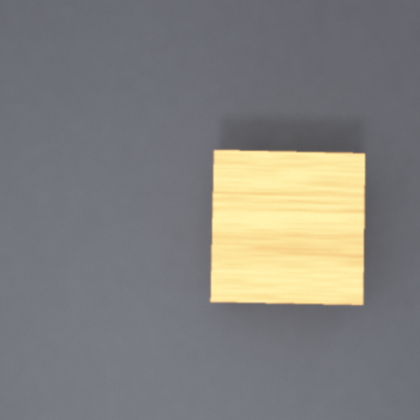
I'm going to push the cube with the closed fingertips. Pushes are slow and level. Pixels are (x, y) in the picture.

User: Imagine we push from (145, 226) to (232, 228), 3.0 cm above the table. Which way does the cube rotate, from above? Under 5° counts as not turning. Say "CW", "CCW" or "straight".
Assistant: straight
